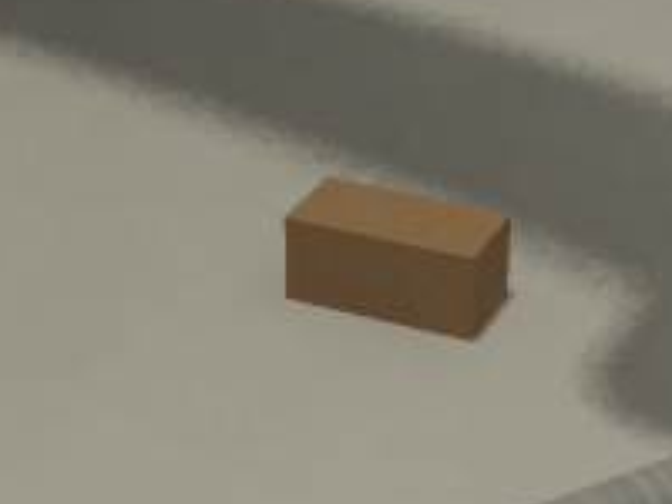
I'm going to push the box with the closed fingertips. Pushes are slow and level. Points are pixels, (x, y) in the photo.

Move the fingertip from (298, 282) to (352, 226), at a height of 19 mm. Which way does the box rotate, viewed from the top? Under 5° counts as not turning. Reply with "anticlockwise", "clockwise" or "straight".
clockwise
